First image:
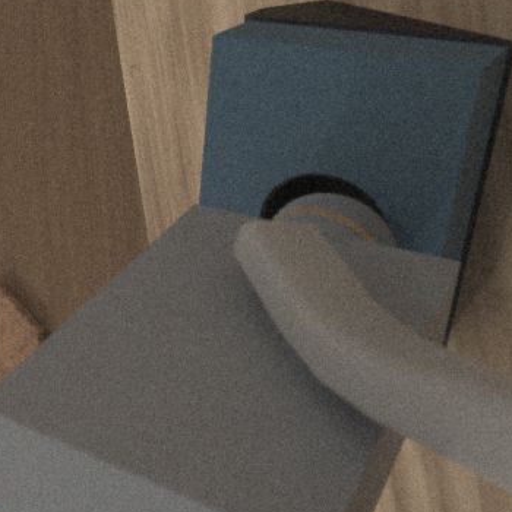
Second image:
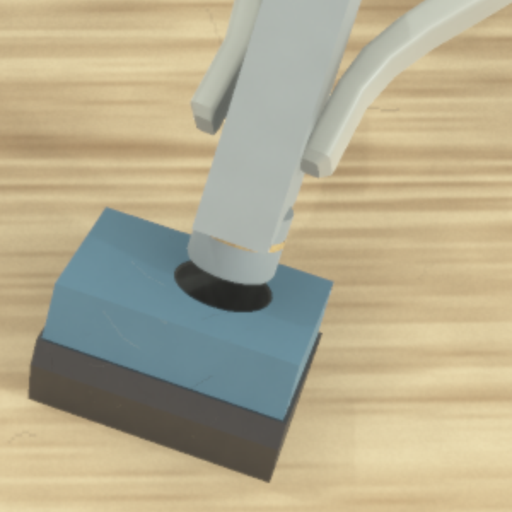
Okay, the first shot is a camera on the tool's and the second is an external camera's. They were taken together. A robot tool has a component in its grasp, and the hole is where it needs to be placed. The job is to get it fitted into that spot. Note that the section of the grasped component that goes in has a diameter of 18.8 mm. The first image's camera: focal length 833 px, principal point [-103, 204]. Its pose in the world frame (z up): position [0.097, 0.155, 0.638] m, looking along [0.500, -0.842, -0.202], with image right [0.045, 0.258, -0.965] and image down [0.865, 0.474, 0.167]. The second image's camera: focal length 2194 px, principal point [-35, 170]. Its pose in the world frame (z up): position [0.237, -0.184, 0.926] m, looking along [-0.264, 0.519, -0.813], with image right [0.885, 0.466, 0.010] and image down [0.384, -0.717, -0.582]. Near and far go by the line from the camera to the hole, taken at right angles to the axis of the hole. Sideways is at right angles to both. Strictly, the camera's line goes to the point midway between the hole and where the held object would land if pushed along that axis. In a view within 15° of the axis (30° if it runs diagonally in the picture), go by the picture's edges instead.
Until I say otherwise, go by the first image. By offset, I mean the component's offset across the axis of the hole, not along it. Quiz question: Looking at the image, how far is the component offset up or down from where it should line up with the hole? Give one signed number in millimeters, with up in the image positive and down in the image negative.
-2 mm
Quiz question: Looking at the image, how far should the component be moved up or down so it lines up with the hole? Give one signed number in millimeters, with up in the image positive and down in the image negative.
+2 mm
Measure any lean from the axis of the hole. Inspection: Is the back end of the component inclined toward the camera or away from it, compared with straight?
The back end is inclined 2° toward the camera.
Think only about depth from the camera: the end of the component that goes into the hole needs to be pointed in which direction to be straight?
Toward the camera
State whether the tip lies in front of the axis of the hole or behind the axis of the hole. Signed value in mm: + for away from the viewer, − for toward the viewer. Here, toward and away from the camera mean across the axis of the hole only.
-2
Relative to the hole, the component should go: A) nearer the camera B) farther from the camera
B
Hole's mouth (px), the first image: [321, 233]
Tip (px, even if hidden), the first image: [332, 245]
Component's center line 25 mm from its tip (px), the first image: [279, 317]
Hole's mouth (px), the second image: [223, 285]
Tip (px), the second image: [229, 264]
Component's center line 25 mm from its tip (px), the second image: [264, 155]
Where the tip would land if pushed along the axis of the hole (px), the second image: [225, 278]
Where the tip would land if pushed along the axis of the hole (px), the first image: [340, 237]
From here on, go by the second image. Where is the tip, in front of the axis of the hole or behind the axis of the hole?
Behind
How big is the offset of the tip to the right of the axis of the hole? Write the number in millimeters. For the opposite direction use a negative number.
0
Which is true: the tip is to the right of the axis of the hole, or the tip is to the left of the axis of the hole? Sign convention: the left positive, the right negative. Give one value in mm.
0
